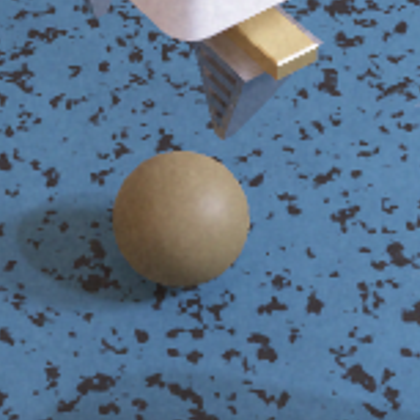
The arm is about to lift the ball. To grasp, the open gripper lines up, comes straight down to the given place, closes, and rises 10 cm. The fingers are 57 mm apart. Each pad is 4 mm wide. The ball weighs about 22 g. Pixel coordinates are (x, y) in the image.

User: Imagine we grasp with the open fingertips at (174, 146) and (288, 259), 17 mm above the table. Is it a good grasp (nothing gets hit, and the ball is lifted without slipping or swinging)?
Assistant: No
